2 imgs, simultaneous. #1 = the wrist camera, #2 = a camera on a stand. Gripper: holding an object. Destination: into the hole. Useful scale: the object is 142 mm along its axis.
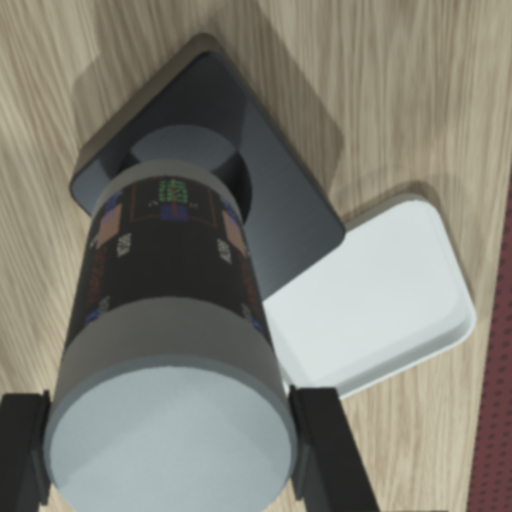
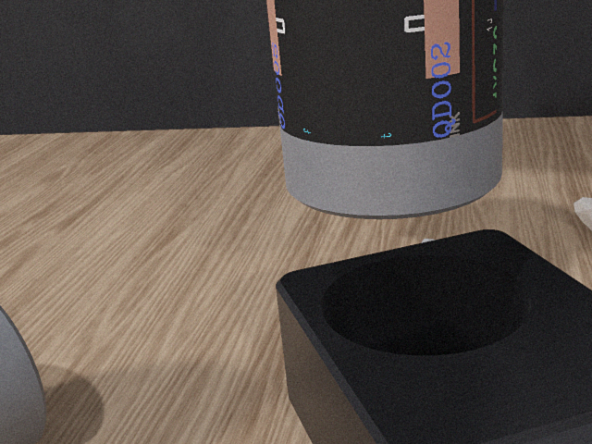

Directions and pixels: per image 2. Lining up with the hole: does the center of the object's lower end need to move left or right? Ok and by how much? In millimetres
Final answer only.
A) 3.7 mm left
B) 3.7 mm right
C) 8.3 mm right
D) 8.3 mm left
C

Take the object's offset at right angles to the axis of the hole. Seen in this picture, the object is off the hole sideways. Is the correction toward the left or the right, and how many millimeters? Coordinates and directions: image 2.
Toward the right, 8.3 mm

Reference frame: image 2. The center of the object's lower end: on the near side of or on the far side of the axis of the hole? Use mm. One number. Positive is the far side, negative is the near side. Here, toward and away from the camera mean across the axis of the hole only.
1.5

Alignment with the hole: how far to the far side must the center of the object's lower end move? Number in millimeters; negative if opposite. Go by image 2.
-1.5

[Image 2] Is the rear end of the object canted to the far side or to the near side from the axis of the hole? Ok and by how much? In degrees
0°

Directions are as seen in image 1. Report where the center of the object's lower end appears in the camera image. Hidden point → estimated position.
(166, 235)

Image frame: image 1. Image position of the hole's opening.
(183, 198)

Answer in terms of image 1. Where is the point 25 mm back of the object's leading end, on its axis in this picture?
(166, 261)

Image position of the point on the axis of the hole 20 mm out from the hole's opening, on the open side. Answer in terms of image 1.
(184, 215)

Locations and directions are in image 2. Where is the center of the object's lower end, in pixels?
(392, 180)

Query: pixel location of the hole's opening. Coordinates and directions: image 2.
(423, 299)

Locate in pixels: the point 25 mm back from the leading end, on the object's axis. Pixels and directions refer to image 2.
(388, 100)

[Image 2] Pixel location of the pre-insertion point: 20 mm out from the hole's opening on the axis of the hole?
(421, 242)

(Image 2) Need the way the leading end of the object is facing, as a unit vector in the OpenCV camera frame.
[0.09, 0.92, 0.38]

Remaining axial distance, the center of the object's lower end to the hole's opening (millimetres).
40.5 mm

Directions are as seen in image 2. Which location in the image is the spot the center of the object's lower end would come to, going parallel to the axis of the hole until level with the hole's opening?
(397, 297)

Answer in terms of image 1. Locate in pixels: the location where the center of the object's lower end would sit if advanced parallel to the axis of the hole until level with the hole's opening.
(165, 201)
